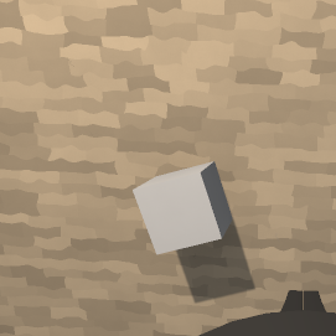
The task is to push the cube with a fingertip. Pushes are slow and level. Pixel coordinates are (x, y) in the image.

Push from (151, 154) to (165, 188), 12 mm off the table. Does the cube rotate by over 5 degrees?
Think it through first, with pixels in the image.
In the image, it goes mostly down.
The center of mass is at (186, 205). Projected to the push's height, it's at (191, 201).
The push's line passes left of the center of mass.
Pushing down, left of the center of mass, turns it counterclockwise.
Answer: Yes.
